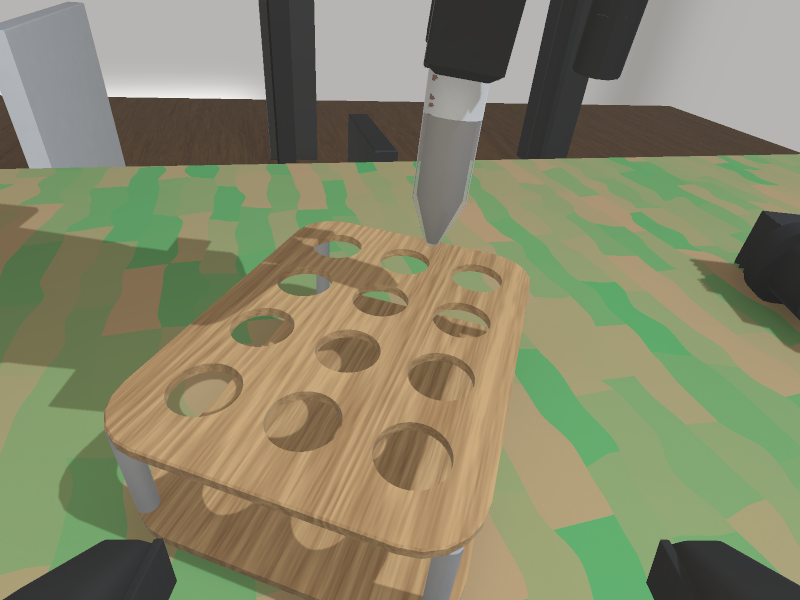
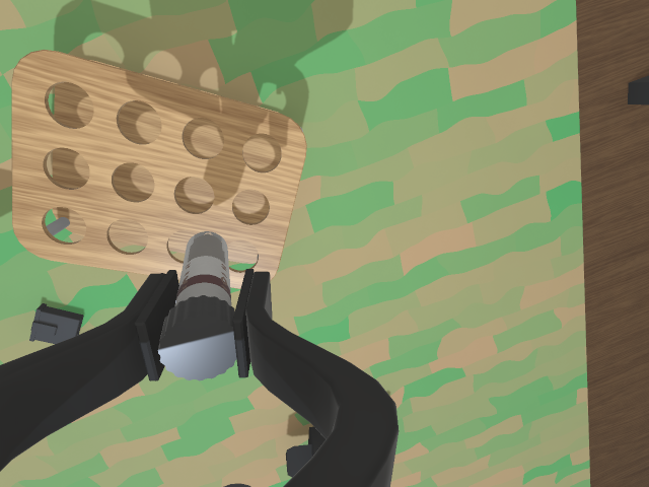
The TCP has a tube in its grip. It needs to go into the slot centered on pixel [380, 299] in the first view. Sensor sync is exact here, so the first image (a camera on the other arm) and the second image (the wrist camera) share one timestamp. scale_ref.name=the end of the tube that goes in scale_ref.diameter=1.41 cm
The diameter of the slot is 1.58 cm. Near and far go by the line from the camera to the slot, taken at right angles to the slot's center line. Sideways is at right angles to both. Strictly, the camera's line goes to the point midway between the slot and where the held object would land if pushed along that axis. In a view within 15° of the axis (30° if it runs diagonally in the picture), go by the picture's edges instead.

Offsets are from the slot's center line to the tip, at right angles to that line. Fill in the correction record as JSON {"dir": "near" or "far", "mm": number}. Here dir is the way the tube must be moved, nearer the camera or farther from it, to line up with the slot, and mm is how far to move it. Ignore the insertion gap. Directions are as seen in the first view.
{"dir": "near", "mm": 6.0}
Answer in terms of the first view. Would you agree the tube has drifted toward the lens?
No
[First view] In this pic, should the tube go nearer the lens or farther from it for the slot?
Nearer
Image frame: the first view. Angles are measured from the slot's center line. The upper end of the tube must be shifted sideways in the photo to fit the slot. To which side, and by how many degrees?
Left, 1.9°
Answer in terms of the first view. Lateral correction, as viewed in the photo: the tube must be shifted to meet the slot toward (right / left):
Left
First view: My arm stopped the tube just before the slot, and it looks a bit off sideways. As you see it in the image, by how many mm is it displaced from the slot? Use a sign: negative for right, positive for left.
-12.6 mm
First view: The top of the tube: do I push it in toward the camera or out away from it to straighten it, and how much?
In toward the camera, 5.0 degrees
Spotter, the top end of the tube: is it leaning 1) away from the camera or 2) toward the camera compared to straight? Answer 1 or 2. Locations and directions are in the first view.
1
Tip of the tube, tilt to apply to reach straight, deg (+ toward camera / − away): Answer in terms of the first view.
-5.0°
